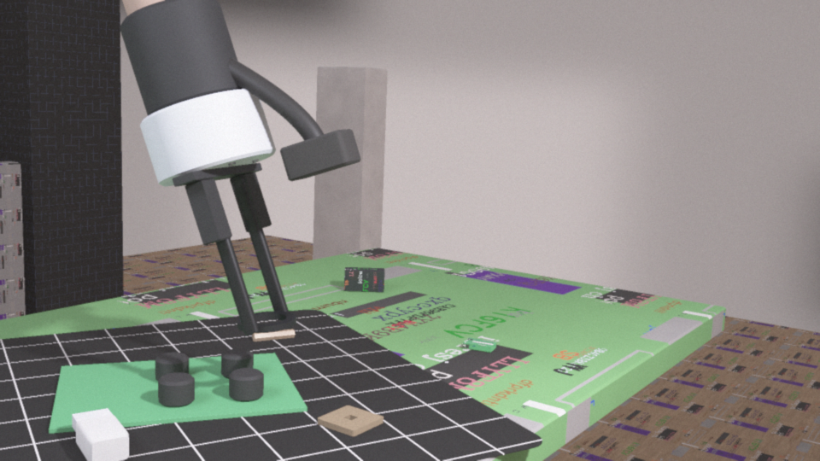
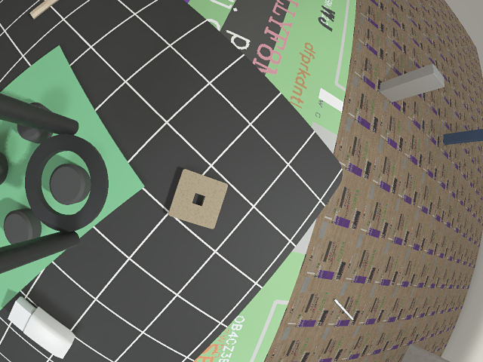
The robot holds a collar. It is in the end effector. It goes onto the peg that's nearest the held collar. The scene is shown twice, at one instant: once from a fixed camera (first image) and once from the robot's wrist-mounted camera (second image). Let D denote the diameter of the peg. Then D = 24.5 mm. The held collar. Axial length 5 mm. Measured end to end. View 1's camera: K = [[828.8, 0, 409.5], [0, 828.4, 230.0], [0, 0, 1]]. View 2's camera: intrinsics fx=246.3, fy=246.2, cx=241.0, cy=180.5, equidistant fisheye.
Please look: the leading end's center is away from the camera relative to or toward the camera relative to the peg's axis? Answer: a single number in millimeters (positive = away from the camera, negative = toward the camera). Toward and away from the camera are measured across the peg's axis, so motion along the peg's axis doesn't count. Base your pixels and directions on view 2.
-15.2
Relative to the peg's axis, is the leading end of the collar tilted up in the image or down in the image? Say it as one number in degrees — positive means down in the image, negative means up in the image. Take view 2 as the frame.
-1
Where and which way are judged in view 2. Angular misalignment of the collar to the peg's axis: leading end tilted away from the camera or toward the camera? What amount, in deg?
Toward, 4°
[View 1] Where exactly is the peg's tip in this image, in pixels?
x=246, y=372
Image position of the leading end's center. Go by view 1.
x=267, y=324
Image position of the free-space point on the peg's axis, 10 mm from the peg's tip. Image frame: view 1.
x=246, y=359
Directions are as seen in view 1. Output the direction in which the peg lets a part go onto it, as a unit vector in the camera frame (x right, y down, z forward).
[-0.04, 0.99, 0.15]
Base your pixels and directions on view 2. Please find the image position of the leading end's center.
x=66, y=182
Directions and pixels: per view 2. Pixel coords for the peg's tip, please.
x=65, y=184
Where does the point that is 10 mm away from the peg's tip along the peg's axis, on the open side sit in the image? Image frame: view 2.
x=59, y=184
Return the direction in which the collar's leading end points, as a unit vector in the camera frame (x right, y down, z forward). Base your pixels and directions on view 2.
[-0.26, -0.02, 0.96]
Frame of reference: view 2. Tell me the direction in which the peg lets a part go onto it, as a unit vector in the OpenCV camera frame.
[-0.33, 0.01, 0.94]
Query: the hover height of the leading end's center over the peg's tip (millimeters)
36.7 mm
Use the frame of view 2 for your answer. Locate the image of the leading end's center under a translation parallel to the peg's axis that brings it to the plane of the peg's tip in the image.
x=88, y=182
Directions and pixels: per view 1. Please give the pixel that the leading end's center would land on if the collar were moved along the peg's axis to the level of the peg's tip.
x=266, y=374
